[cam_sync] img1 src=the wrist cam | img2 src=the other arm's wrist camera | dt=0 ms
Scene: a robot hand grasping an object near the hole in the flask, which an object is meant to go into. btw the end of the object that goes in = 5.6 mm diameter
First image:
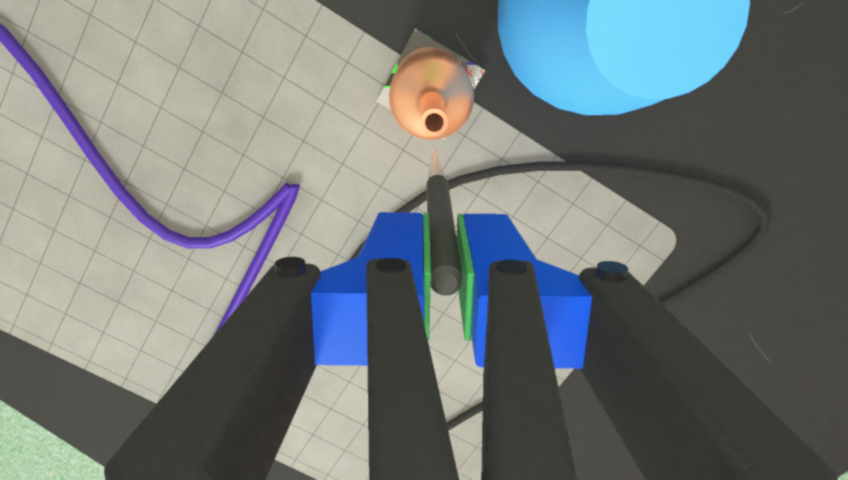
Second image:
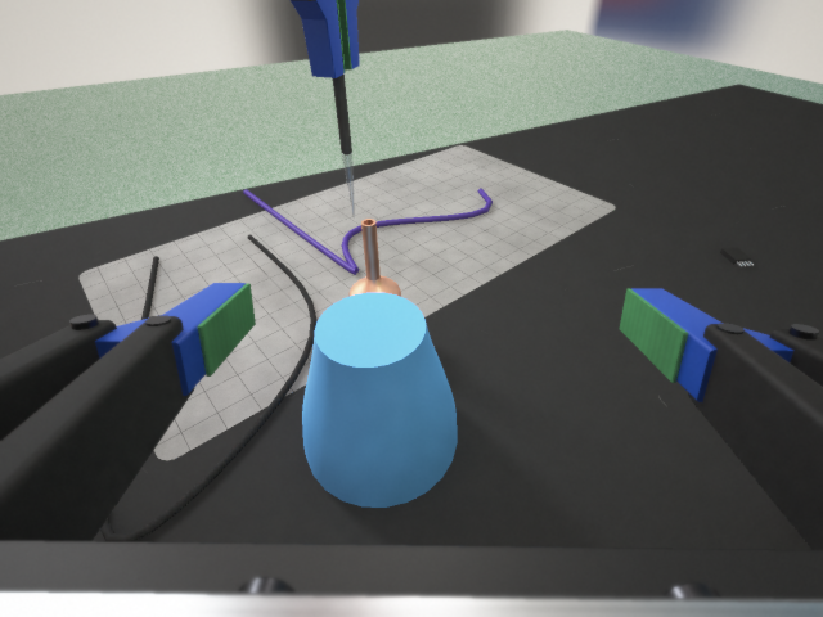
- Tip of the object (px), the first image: (434, 151)
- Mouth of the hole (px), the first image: (434, 122)
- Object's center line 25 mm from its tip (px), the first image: (436, 171)
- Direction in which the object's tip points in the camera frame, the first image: [0.00, -0.36, 0.93]
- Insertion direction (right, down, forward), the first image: [0.00, -0.36, 0.93]
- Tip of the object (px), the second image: (354, 217)
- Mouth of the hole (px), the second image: (368, 222)
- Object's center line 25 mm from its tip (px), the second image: (349, 177)
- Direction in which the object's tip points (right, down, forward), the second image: [0.01, 0.77, 0.64]
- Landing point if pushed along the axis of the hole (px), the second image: (354, 220)
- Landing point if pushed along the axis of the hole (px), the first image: (434, 149)
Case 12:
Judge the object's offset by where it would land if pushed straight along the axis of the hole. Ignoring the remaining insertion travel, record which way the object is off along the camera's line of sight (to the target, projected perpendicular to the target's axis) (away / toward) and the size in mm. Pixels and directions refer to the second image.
Away, 4.0 mm
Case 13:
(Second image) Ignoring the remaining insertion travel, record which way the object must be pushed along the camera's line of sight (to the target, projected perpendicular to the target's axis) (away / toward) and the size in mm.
Toward, 4.0 mm
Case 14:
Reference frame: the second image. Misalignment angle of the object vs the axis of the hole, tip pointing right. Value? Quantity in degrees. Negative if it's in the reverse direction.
0.0
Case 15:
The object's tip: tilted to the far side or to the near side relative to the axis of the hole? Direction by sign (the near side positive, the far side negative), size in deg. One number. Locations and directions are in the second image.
0.0
